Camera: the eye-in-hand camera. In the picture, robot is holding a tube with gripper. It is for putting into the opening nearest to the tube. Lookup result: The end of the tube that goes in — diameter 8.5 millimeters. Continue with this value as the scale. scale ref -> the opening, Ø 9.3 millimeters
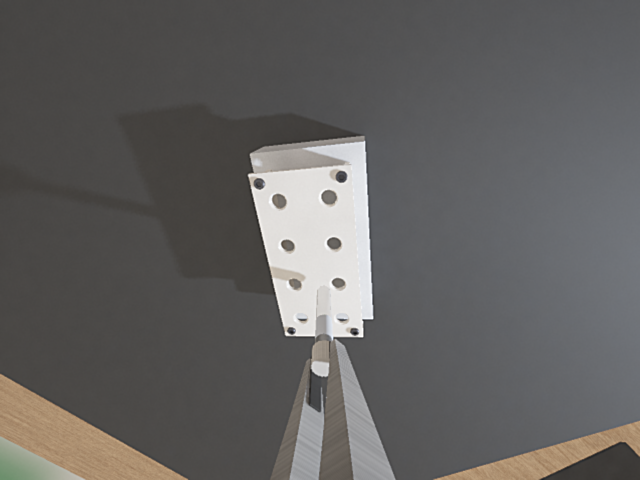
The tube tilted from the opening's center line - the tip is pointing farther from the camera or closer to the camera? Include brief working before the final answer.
If it were straight, the tube would be seen about 38° from end-on
It's seen about 32° from end-on
Its rear end leans 38 - 32 = 6° closer to the camera, so its tip points farther from the camera
So: Farther
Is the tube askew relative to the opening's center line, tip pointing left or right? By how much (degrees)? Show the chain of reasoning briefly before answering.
Tip at (323, 291)
50 mm back along its center line: (323, 351)
If it were straight, that would be at (310, 357)
The difference has a component of 12.4 px right
At about 2.19 px/mm, that's 12.4 / 2.19 = 5.7 mm
Its rear end leans asin(5.7 / 50) = 7° that way, so its tip points left
So: Left, 7°
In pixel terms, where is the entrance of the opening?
(337, 284)
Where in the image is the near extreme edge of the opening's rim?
(338, 278)
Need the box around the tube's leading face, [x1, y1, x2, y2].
[317, 285, 330, 296]
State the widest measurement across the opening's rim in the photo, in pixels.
14 px
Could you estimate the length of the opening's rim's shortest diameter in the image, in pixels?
12 px
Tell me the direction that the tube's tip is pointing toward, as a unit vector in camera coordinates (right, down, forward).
[0.01, -0.37, 0.93]
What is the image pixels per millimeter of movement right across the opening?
1.6
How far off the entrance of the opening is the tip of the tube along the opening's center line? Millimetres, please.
8.7 mm
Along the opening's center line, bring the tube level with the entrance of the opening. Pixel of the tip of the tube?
(325, 282)
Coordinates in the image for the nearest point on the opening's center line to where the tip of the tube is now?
(336, 292)
